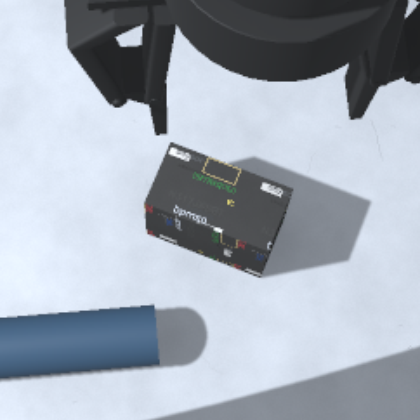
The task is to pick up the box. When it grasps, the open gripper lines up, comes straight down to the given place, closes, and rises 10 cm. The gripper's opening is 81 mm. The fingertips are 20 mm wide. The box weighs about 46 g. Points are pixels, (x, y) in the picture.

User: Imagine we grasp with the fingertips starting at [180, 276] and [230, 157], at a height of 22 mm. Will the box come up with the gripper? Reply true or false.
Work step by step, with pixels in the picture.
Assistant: Way in: clear.
The fingers overlap it by 39 mm from their tips.
Width at the pads: 39 mm
Once gripped, the pads press on it head-on.
Weight: about 46 g
Center of mass: [216, 212], 6 mm horizontally from the middle of where it's gripped
The pads can hold that.
Answer: true
